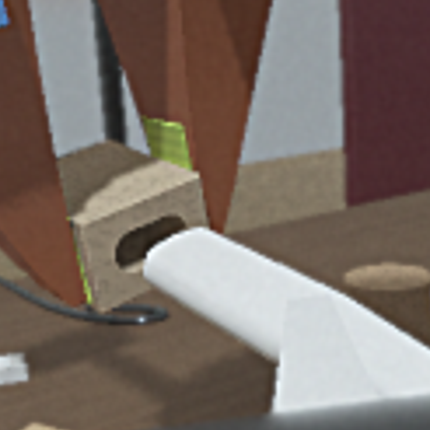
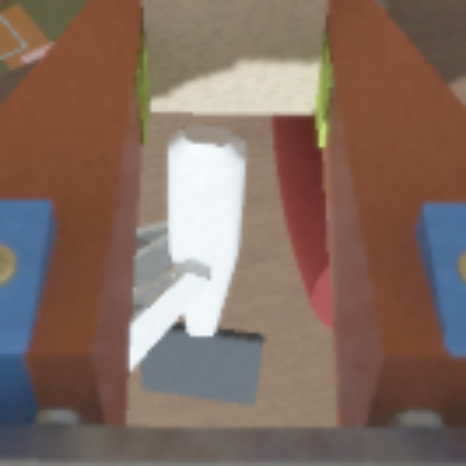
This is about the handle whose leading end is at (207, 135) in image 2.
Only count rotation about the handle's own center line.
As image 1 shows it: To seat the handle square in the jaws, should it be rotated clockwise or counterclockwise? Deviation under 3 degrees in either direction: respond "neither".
clockwise
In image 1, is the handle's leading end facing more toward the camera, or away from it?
away
